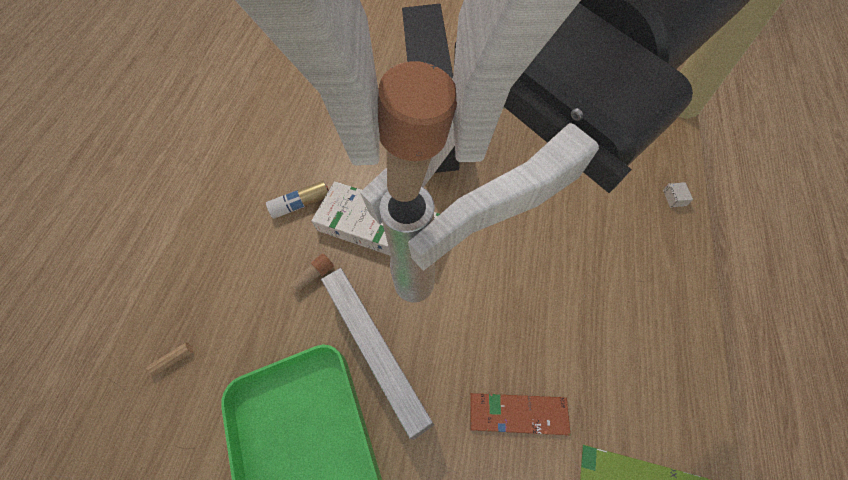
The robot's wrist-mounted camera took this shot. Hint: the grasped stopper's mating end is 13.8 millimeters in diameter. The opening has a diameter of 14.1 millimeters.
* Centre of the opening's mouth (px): (406, 206)
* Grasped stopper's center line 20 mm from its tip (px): (409, 153)
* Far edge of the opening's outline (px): (405, 189)
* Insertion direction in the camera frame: [0.00, 0.36, 0.93]
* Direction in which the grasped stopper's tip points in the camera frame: [-0.13, 0.38, 0.92]
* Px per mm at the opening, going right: 2.7
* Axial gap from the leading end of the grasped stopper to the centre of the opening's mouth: 12.2 mm
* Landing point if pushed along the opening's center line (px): (405, 202)
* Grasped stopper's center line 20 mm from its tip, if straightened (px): (400, 154)
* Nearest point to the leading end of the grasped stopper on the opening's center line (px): (405, 190)

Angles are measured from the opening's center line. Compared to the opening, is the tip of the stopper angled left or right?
Left.

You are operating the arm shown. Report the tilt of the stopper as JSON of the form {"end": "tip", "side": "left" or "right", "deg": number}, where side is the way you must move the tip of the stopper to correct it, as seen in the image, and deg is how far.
{"end": "tip", "side": "right", "deg": 7}

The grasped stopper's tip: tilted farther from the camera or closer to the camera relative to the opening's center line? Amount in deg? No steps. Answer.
0°

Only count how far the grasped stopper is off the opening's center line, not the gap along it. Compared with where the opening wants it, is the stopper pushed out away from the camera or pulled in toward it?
Pushed out

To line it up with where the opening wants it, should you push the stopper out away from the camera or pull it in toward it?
Pull in
